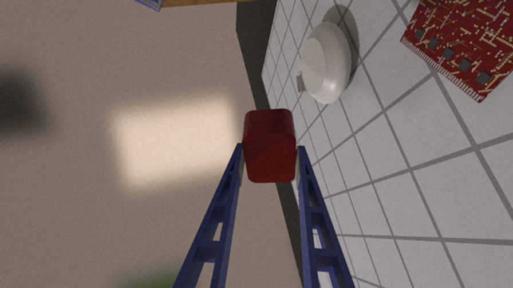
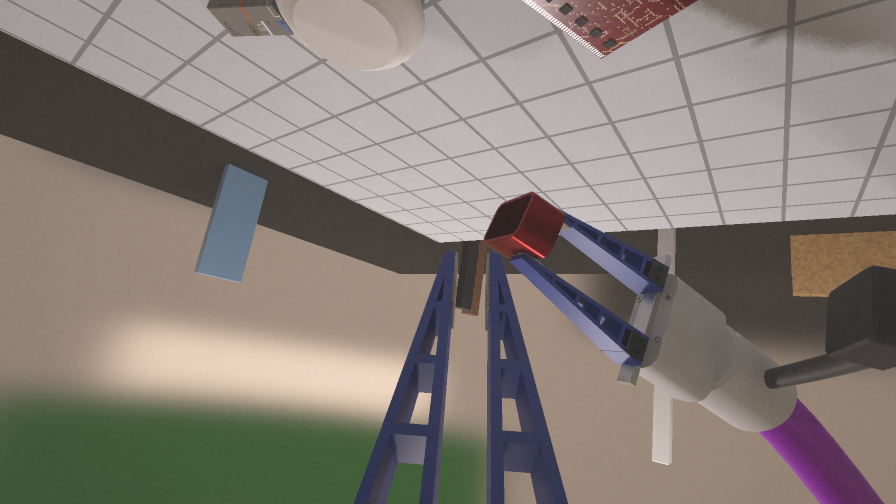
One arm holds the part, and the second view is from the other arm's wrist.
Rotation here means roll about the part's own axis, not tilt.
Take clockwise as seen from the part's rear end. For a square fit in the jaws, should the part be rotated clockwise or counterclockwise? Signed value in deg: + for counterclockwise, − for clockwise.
-5
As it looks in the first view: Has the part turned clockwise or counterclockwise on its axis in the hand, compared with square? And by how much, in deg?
Counterclockwise, 5 deg
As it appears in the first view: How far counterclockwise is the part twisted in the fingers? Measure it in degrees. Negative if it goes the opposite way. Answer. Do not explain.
+5
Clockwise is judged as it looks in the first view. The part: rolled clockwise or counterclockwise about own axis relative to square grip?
Counterclockwise
